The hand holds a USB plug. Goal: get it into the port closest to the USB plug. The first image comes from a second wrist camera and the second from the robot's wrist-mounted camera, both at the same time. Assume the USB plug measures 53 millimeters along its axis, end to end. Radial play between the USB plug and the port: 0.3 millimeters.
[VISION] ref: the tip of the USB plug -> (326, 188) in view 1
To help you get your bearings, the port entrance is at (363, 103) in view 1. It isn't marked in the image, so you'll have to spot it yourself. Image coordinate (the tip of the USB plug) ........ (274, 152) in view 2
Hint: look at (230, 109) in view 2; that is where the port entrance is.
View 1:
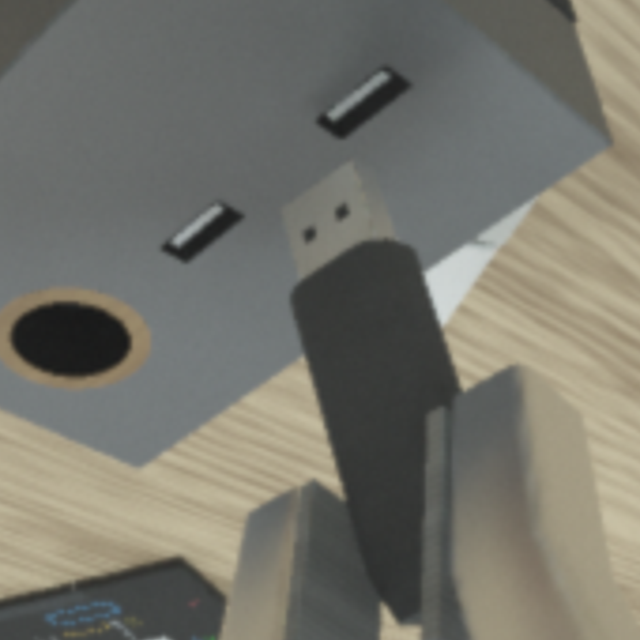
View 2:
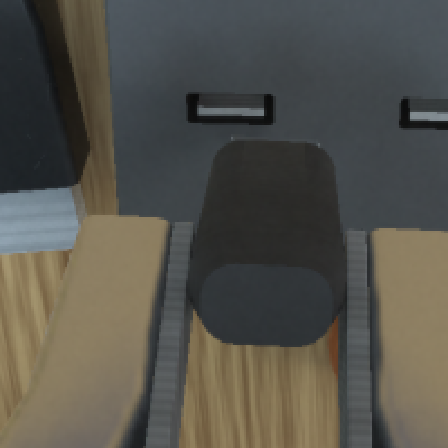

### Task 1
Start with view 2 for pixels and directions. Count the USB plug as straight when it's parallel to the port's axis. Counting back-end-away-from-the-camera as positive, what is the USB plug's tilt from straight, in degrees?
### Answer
-15.8 degrees
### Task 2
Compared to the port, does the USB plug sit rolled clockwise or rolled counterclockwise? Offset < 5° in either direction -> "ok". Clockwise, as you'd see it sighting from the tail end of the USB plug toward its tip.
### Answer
ok
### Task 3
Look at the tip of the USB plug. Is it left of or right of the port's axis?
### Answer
Right
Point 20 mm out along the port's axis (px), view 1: (378, 220)
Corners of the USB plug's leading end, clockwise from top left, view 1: (278, 209), (351, 157), (374, 168), (302, 218)
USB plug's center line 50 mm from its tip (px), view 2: (266, 294)
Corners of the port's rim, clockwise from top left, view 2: (186, 92), (274, 94), (274, 125), (187, 123)
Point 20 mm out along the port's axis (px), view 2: (220, 185)
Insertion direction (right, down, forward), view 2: [0.01, -0.48, 0.87]
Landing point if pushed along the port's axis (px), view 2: (276, 114)
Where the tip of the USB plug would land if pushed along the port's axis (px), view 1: (320, 130)
